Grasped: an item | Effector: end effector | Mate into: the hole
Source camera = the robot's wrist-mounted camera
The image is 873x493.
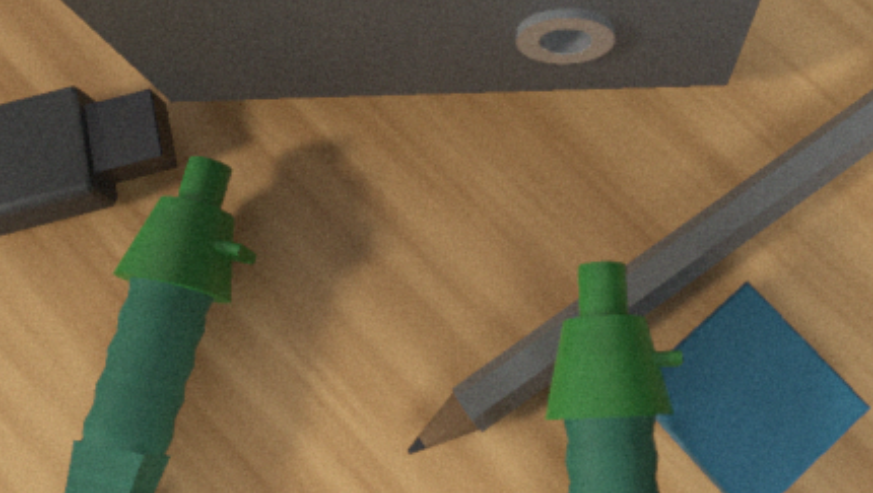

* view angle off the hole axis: 63 degrees
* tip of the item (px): (601, 265)

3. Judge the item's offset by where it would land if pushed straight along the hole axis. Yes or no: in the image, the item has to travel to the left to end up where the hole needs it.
Yes

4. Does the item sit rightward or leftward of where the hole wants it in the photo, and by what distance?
Rightward, 3.7 mm
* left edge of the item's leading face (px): (577, 266)
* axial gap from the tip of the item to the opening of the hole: 28.9 mm

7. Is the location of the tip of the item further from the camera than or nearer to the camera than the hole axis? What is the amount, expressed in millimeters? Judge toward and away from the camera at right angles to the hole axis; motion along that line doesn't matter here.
3.8 mm further

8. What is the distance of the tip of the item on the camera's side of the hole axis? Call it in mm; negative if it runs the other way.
-3.8
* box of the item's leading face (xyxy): [577, 260, 625, 269]
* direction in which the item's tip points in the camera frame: [-0.04, -0.98, 0.19]

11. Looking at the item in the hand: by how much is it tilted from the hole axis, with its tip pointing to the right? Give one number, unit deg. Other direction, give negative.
-1
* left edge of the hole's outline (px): (538, 43)
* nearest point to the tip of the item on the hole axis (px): (571, 258)
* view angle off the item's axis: 81 degrees
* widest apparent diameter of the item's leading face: 48 px
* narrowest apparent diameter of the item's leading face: 8 px
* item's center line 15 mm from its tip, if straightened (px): (605, 385)

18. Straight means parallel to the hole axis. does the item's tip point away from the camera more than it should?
no

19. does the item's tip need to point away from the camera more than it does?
yes
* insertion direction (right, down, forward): [-0.02, -0.97, 0.25]
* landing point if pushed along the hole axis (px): (593, 54)
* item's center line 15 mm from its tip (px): (607, 385)
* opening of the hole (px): (565, 42)
